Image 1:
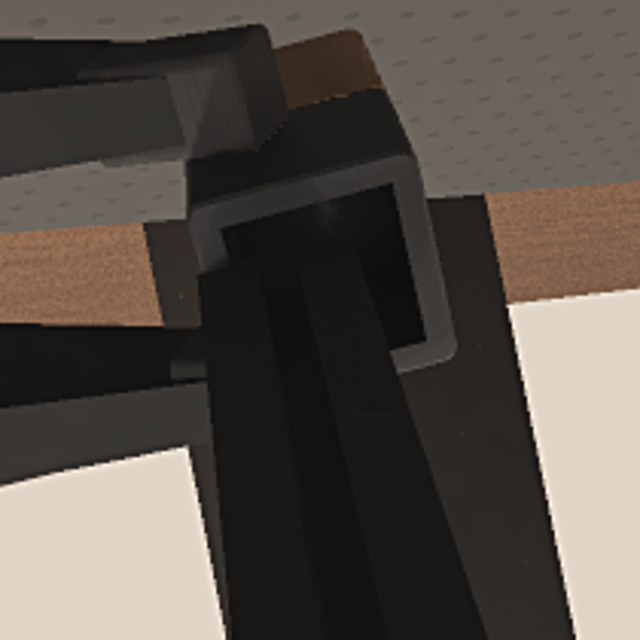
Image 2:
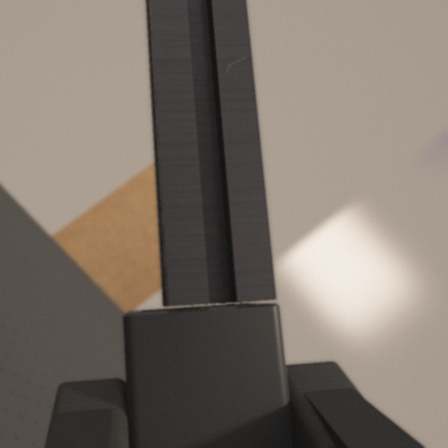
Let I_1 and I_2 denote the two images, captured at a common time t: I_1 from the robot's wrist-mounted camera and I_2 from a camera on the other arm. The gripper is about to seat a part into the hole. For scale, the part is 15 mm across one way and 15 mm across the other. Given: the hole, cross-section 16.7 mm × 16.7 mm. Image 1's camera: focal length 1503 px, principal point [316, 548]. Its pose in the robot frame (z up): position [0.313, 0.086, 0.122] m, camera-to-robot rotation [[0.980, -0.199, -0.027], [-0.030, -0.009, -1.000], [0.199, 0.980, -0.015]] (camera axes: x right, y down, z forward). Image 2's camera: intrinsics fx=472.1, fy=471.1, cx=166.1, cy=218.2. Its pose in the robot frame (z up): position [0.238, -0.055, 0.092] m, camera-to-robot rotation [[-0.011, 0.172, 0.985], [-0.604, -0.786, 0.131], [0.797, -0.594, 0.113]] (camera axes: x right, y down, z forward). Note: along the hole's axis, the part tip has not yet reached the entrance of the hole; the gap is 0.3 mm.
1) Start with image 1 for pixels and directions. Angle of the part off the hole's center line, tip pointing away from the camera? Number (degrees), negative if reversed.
0

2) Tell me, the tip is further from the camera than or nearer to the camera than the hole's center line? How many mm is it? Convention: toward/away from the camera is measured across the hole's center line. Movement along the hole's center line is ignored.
3 mm further

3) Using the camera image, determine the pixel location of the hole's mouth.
[326, 286]

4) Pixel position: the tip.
[293, 323]

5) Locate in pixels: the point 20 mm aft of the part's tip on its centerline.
[314, 418]

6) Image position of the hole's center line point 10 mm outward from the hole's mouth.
[336, 328]

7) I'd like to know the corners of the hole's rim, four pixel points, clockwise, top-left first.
[219, 228], [392, 182], [427, 341], [264, 383]

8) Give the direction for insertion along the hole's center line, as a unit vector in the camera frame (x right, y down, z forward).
[-0.08, -0.53, 0.84]

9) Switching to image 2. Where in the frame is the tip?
[214, 303]

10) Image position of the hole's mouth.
[193, 307]

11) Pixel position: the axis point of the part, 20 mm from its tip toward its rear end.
[204, 177]

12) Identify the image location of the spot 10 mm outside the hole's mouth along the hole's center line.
[188, 245]

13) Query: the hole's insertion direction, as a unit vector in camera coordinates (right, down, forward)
[0.07, 0.98, -0.17]

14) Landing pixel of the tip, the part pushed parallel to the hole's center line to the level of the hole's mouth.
[214, 306]

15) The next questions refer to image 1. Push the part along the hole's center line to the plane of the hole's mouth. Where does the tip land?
[292, 322]
